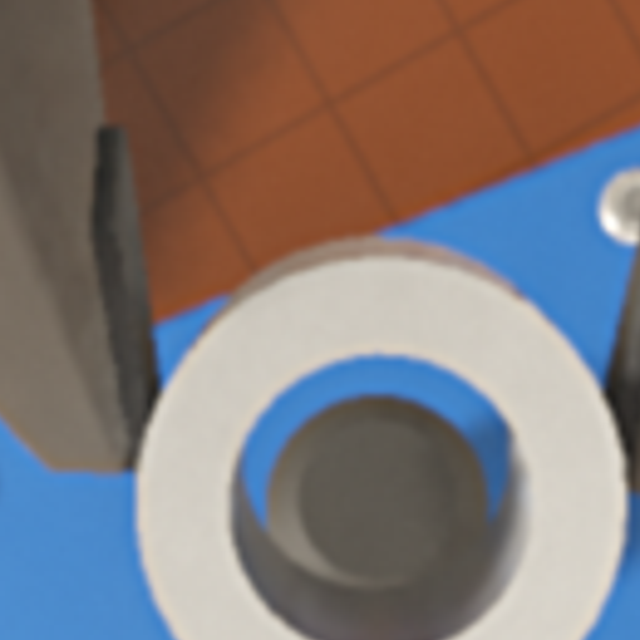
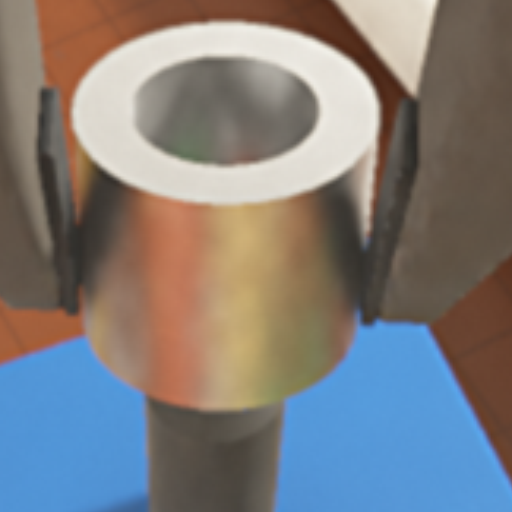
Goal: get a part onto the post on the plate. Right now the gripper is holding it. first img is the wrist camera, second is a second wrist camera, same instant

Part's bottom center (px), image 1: (375, 455)
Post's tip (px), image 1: (377, 500)
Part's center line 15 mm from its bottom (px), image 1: (378, 491)
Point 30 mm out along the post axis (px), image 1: (386, 405)
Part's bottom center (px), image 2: (220, 317)
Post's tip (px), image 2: (215, 367)
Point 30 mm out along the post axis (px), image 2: (221, 163)
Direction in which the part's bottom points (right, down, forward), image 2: [0.02, 0.65, 0.76]
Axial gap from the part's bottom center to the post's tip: 10 mm
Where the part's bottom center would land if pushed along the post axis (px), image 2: (218, 377)
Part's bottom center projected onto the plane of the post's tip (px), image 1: (373, 484)
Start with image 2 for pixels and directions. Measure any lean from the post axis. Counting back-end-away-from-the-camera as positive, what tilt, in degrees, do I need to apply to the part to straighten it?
-16.5 degrees
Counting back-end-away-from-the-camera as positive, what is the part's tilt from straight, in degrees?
16.5 degrees
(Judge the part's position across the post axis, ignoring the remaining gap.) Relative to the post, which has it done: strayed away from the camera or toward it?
toward
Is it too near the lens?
Yes
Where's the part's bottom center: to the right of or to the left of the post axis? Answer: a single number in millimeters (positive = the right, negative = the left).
0
